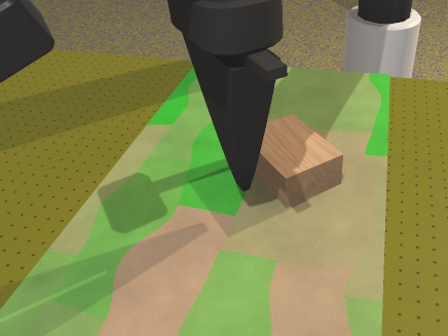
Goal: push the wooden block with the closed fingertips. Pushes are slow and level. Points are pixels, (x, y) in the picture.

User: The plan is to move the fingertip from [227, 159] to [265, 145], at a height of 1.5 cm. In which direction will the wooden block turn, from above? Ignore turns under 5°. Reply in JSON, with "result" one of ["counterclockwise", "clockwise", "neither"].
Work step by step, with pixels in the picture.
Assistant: In the picture, it goes mostly right.
The center of mass is at [290, 157].
The push's line passes above the center of mass.
Pushing right, above the center of mass, turns it clockwise.
Answer: {"result": "clockwise"}
